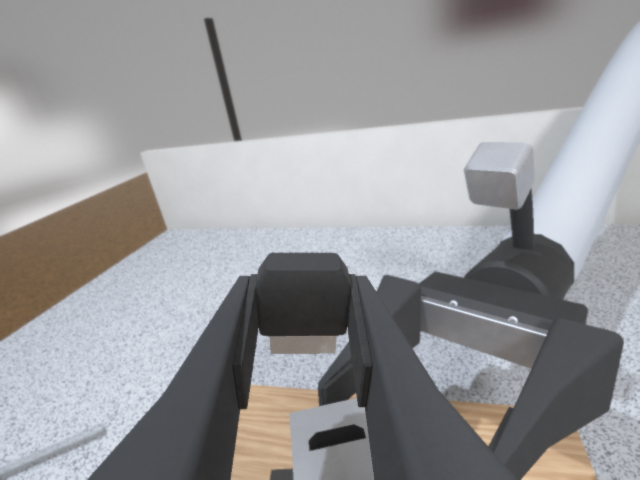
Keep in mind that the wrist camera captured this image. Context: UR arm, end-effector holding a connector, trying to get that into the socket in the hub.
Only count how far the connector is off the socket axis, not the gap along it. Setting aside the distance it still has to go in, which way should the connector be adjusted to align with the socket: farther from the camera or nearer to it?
Nearer
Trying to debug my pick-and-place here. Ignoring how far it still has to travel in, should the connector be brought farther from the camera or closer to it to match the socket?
Closer
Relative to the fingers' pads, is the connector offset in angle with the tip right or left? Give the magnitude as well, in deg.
0°
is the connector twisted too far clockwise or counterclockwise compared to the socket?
clockwise
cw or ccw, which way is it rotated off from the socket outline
cw
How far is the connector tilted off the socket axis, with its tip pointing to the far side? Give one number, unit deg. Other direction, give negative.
8
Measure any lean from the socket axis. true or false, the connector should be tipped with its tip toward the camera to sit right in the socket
true
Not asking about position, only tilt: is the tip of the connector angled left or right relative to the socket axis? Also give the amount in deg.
left, 9°
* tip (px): [303, 346]
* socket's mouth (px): [336, 436]
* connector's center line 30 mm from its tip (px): [303, 281]
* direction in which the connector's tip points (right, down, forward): [-0.03, 0.85, 0.52]
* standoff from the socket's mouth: 47.1 mm
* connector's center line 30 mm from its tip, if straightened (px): [287, 277]
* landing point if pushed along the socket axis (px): [322, 432]
